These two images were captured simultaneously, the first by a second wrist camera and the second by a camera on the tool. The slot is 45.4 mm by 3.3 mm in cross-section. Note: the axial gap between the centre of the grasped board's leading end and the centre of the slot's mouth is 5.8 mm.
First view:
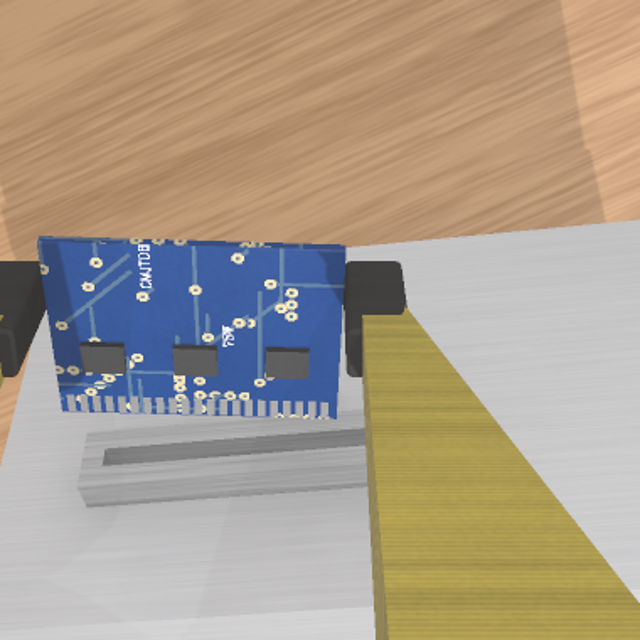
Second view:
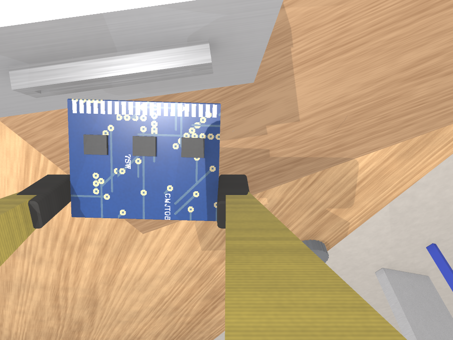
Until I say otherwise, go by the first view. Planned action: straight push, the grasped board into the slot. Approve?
Not yet. Tilt the grasped board's rear end 11° left and 3° closer to the camera, pivoting on its leading end. Move the grasped board 4.5 mm right and 4.7 mm closer to the camera. Then guide it straight in.
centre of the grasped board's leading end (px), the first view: (200, 412)
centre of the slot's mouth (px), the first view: (240, 446)
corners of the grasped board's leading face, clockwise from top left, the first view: (66, 404), (334, 412), (334, 419), (64, 412)
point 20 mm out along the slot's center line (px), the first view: (216, 368)
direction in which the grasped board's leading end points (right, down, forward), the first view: [-0.03, 0.81, 0.59]
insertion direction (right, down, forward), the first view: [0.14, 0.74, 0.66]
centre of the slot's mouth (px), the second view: (118, 81)
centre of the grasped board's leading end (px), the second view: (144, 101)
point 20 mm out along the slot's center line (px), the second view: (129, 152)
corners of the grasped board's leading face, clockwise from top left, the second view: (68, 98), (219, 103), (219, 103), (71, 99)
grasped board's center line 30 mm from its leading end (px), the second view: (145, 203)
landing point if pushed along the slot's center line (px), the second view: (142, 81)
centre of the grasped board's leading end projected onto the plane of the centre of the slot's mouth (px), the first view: (207, 433)
